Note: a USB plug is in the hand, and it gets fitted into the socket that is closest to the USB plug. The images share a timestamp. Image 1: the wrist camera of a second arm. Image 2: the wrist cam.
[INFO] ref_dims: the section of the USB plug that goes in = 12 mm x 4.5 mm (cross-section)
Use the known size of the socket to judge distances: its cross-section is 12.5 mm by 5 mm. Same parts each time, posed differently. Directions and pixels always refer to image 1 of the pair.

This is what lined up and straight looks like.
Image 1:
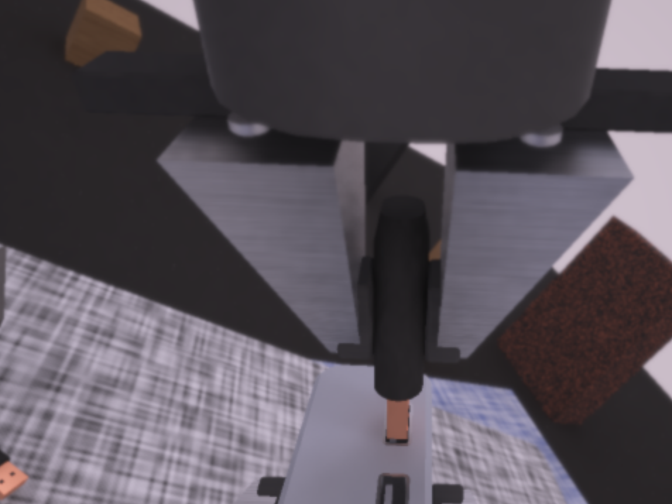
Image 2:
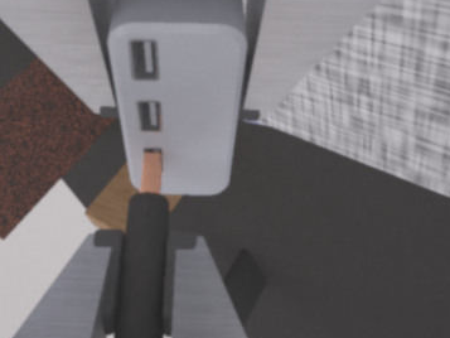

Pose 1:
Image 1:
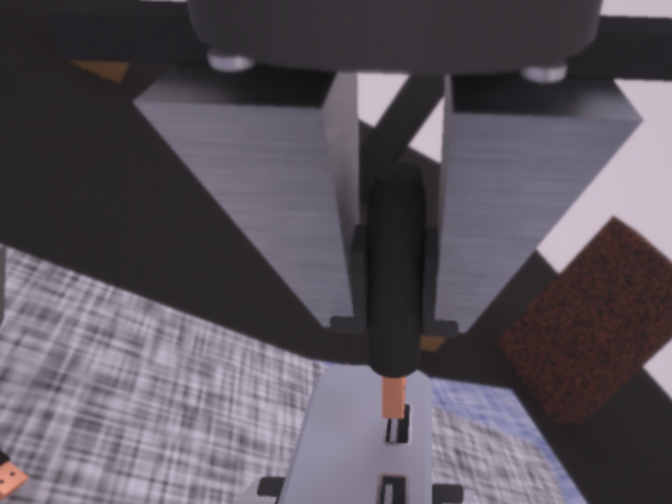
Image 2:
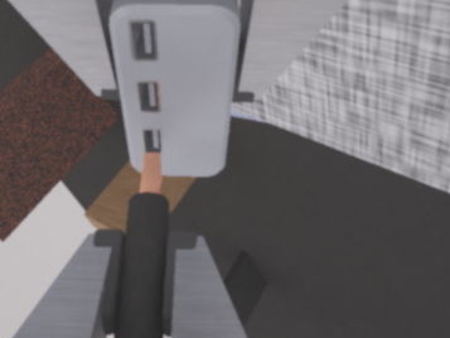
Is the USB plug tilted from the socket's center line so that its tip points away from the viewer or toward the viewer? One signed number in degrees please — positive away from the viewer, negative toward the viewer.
0.0
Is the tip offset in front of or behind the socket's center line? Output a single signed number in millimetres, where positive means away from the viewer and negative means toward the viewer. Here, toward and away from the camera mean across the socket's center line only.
-1.4
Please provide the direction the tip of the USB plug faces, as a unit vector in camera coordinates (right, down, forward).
[-0.03, 0.90, 0.44]
